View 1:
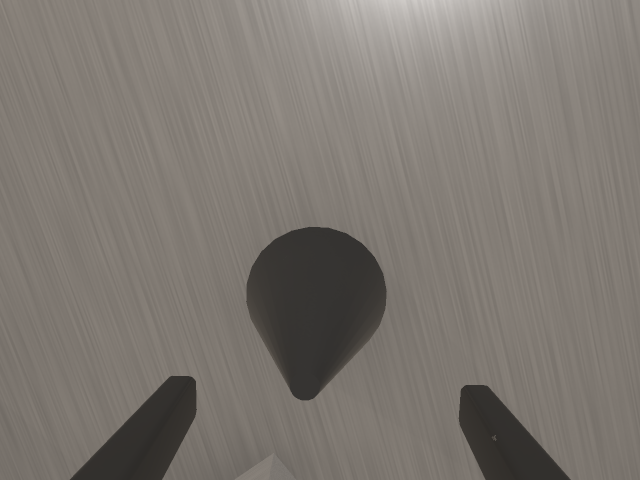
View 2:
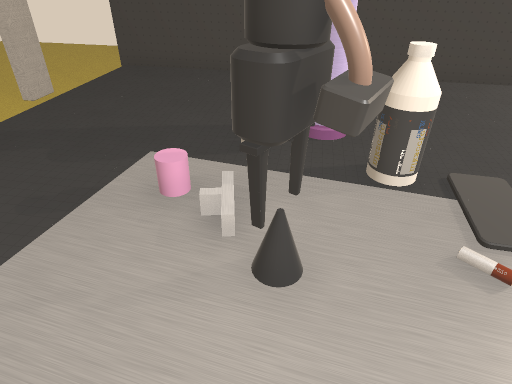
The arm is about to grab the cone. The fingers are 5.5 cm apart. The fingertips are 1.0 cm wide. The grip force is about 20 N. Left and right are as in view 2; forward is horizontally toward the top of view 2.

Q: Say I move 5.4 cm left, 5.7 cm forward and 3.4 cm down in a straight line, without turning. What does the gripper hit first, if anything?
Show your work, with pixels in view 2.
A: Path of the gripper's tip: [277, 208] to [221, 203]
Height above the table: 7.4 cm to 4.0 cm
Nothing is in the way.
Answer: Nothing
